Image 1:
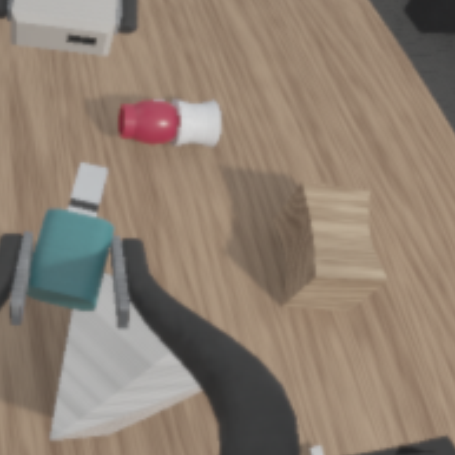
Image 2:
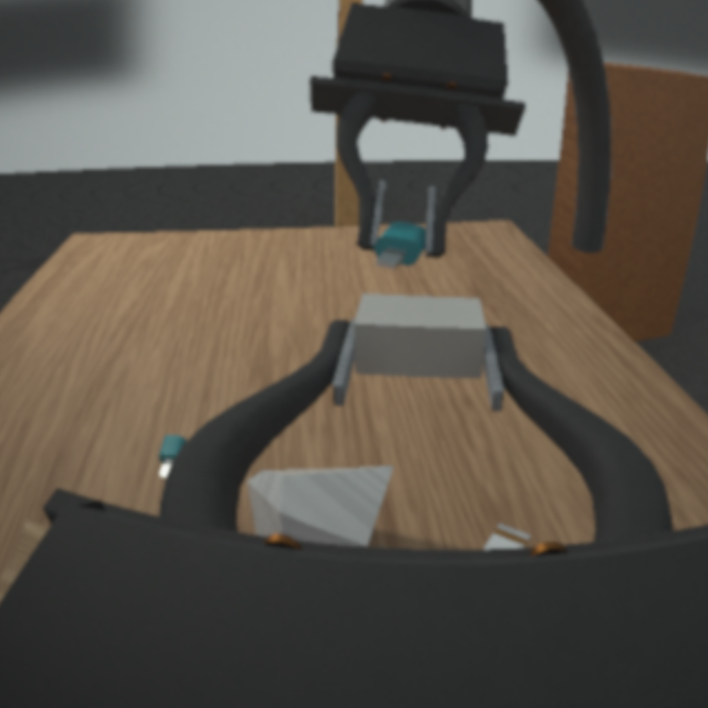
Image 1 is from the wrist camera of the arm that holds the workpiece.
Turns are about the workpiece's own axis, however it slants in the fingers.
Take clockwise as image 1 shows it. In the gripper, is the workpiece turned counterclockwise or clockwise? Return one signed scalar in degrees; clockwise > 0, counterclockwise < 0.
0

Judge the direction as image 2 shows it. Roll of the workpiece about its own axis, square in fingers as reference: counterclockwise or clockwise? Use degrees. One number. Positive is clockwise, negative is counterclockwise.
0

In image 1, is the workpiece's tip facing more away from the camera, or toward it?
away
